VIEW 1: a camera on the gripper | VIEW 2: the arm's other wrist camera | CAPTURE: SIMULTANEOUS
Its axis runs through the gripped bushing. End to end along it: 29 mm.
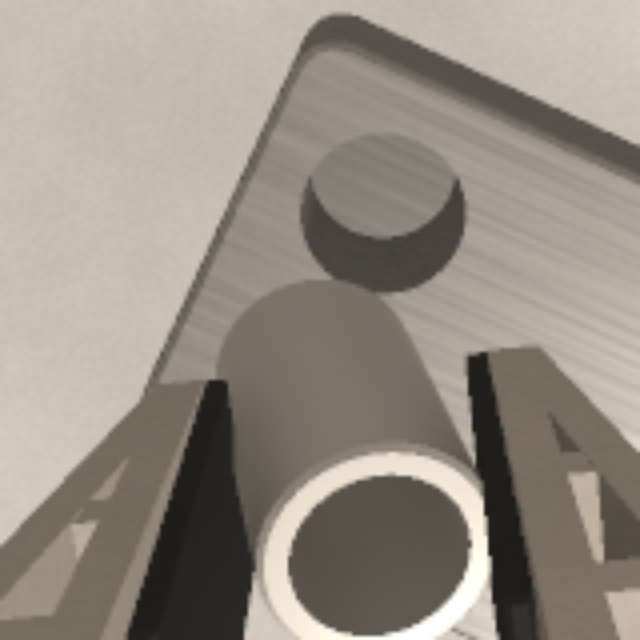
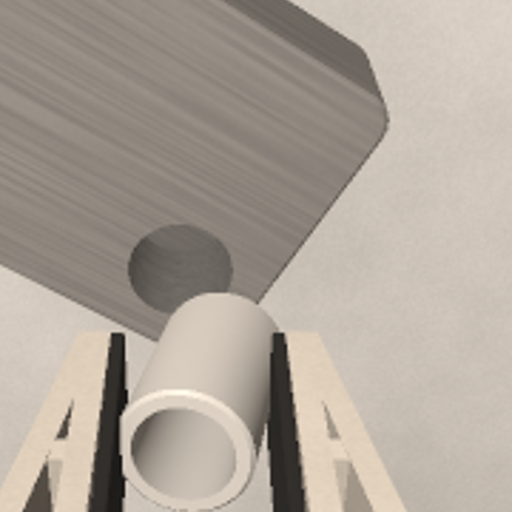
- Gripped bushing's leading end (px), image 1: (315, 371)
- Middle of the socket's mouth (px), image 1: (383, 214)
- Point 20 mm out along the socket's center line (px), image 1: (383, 268)
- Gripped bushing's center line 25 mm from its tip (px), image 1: (369, 526)
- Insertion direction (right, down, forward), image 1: [0.02, -0.22, 0.98]
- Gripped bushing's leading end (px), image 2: (223, 348)
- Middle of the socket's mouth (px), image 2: (180, 271)
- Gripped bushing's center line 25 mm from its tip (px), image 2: (189, 438)
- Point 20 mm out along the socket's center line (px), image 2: (178, 336)
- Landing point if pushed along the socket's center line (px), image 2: (219, 243)
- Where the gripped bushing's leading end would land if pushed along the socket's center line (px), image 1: (327, 268)

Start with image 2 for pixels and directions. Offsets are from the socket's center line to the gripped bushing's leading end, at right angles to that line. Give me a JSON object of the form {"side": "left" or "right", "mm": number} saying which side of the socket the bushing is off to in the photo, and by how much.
{"side": "right", "mm": 7}

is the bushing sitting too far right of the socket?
yes

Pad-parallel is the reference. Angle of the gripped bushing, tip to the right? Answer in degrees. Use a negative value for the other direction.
11

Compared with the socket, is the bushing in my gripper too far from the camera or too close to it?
It's too close to the camera.

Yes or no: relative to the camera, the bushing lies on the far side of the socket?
No

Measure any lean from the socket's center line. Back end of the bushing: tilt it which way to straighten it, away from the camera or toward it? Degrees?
Away from the camera, 8°

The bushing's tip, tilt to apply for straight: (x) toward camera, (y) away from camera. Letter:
x

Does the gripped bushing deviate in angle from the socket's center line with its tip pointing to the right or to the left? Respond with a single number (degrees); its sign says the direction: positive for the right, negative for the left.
11

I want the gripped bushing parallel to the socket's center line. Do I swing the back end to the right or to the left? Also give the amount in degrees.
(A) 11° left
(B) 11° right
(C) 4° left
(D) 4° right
B
